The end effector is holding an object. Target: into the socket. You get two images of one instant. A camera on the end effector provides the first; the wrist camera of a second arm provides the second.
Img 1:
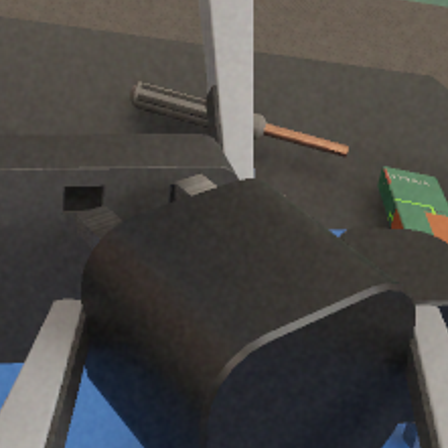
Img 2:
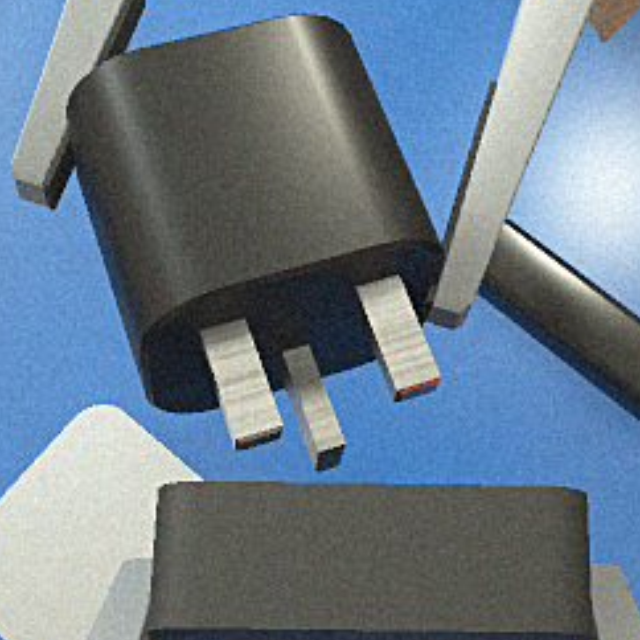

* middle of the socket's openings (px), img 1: (133, 239)
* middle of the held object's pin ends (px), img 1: (140, 240)
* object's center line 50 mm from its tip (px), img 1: (289, 384)
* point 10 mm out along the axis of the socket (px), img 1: (141, 262)
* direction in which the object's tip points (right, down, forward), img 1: [-0.58, -0.37, 0.72]
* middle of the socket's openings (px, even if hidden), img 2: (333, 509)
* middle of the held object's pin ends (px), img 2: (335, 442)
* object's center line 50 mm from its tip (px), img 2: (225, 146)
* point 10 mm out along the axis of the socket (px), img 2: (335, 438)
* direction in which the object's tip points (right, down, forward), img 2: [0.35, 0.85, -0.40]
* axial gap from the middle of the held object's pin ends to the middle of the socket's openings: 8 mm
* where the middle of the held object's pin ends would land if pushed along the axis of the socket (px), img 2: (333, 502)
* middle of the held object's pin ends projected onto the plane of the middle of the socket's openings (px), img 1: (134, 221)

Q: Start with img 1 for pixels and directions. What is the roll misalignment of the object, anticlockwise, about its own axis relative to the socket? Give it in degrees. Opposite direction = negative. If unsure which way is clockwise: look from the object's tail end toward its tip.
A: 7

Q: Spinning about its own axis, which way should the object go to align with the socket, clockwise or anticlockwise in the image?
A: It should go clockwise.

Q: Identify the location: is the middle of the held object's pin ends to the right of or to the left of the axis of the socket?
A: right

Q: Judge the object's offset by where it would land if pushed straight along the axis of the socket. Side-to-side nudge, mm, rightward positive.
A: -1 mm

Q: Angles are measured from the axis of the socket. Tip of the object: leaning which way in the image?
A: Left

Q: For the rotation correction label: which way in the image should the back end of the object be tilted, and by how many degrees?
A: Left, 18°

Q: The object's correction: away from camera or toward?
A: Away from the camera.

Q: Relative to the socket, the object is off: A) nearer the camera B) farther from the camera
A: A

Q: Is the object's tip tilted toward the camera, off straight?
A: Yes.

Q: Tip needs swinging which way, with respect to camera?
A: Away from the camera.
